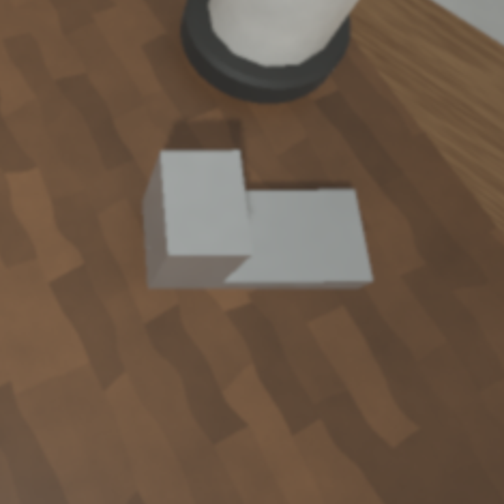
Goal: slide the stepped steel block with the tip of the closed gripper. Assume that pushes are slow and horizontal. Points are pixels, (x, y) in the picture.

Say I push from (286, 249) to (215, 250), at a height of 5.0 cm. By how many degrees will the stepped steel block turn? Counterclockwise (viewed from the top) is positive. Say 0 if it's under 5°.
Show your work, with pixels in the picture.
In the picture, it goes mostly left.
The center of mass is at (223, 229). Projected to the push's height, it's at (237, 211).
The push's line passes below the center of mass.
Pushing left, below the center of mass, turns it clockwise.
Answer: -20
